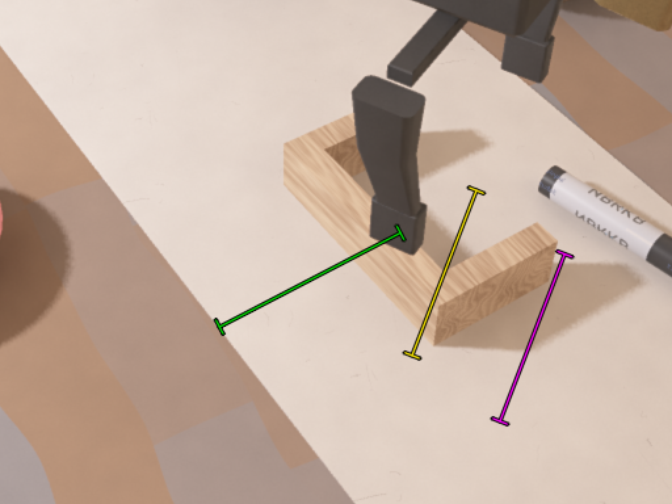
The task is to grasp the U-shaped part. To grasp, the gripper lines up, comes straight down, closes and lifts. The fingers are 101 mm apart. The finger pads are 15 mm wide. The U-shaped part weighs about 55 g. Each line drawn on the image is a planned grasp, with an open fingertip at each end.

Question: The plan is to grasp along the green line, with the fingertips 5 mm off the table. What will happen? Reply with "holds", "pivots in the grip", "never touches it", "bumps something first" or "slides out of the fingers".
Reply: holds
